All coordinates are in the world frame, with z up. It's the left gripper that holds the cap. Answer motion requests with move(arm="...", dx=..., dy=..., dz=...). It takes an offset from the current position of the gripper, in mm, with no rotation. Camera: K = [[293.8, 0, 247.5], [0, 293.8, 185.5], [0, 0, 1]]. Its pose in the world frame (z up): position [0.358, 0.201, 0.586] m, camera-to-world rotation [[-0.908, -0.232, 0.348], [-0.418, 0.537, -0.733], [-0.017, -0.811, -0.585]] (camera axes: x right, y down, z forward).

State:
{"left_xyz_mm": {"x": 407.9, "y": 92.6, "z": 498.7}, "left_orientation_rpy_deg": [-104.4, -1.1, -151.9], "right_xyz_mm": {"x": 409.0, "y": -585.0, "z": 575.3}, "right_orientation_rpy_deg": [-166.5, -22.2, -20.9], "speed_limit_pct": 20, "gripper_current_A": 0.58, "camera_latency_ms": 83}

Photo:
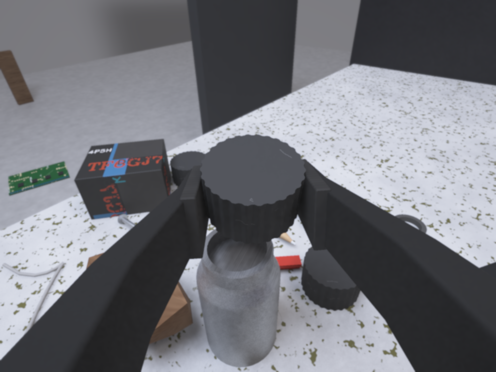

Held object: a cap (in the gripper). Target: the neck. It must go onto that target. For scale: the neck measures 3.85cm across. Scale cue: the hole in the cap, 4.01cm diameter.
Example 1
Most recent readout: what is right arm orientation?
[-166.5, -22.2, -20.9]
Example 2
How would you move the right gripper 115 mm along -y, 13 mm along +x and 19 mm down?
move(arm="right", dx=13.0, dy=-115.0, dz=-19.0)
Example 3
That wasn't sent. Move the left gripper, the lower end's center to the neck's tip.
move(arm="left", dx=5.8, dy=6.8, dz=-25.3)
